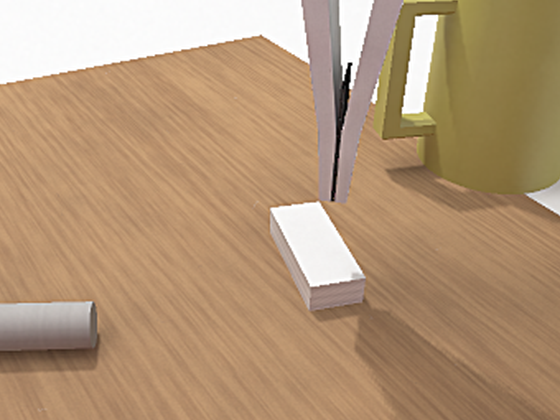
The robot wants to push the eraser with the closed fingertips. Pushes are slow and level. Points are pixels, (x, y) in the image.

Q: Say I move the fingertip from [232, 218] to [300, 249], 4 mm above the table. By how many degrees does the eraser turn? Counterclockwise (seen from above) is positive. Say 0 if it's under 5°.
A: -27
